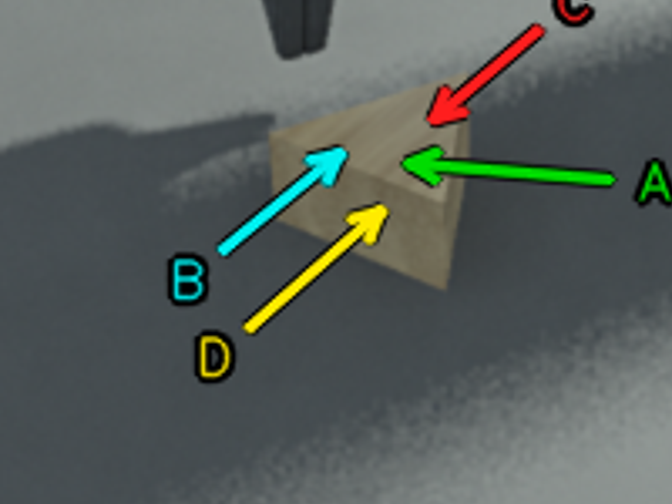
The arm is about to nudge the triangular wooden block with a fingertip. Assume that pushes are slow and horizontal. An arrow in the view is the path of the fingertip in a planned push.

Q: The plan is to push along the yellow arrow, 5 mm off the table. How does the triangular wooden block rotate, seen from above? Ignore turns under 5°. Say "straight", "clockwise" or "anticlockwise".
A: straight
